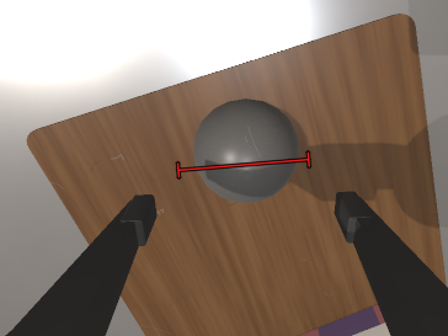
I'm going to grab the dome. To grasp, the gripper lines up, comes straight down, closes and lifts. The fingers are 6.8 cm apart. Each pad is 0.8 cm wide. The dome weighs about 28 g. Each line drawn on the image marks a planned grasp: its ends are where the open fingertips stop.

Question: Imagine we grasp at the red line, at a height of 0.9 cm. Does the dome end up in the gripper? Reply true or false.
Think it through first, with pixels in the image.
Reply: Open fingertips: (178, 170) and (308, 159)
Way in: clear.
The fingers overlap it by 1.9 cm from their tips.
Width at the pads: 5.2 cm
Once gripped, the pads press on it about 20° from head-on.
Weight: about 28 g
Center of mass: (246, 158), 0.4 cm horizontally from the middle of where it's gripped
The pads can hold that.
Answer: true
